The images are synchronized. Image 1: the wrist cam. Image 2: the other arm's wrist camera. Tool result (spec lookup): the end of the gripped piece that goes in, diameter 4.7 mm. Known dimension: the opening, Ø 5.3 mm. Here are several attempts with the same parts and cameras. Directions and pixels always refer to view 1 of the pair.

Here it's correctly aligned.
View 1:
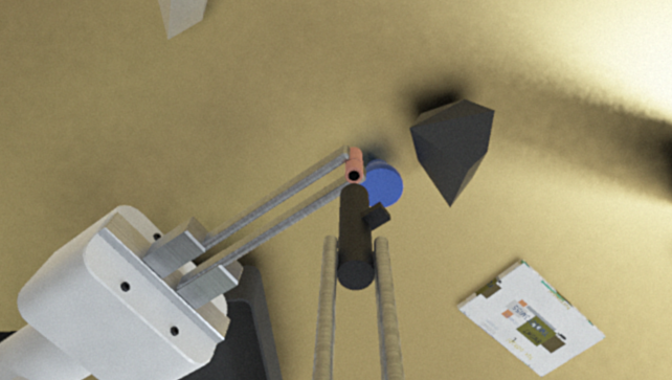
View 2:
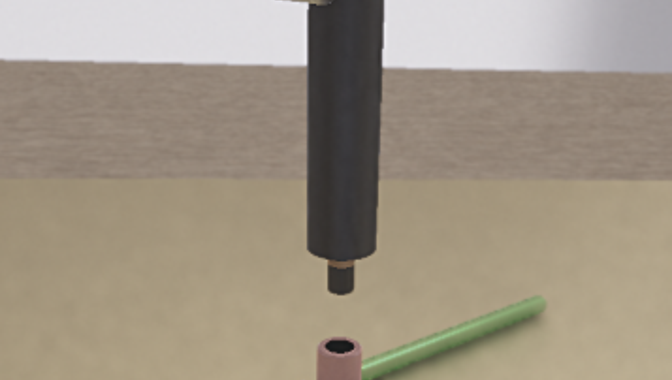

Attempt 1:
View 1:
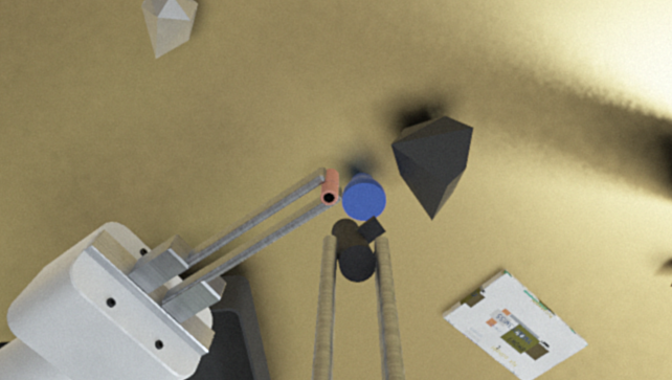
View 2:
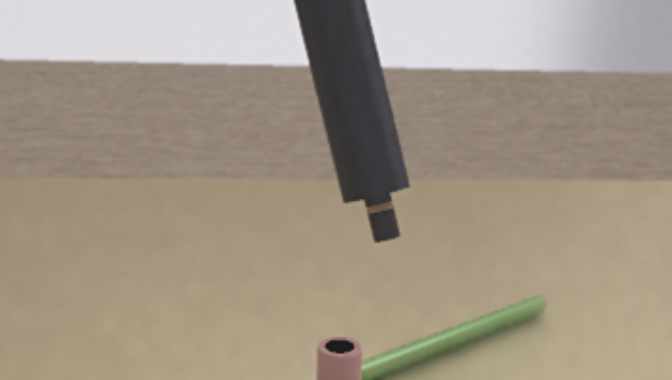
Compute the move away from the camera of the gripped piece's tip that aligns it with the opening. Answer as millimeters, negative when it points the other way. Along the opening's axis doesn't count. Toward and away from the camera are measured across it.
-4.3

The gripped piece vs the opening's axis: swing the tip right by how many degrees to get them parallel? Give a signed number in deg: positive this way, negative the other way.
3

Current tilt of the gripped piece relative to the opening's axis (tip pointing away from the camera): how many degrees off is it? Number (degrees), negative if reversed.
22

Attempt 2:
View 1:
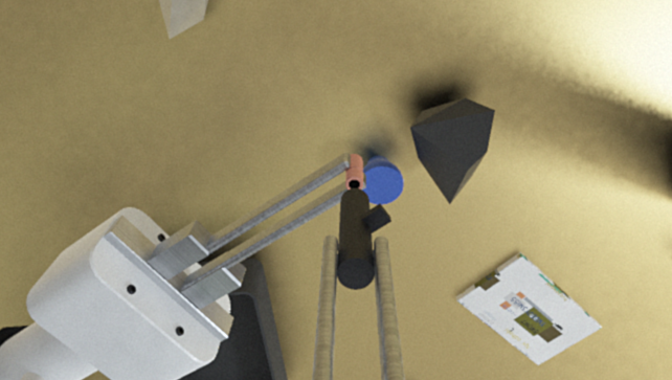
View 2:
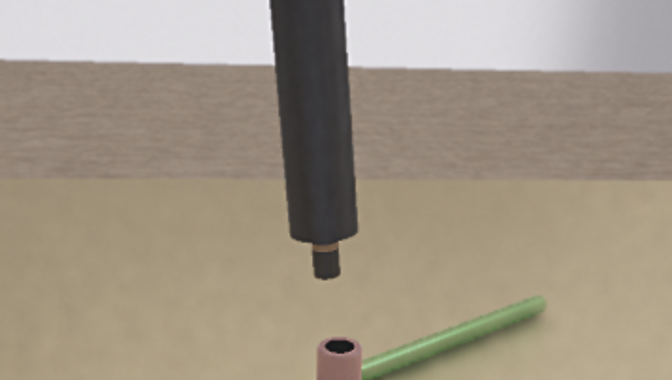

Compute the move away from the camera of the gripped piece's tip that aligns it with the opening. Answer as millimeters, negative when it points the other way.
3.0

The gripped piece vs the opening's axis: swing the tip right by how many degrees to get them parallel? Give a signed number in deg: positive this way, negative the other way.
0

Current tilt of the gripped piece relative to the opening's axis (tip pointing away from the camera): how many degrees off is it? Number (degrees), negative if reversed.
6
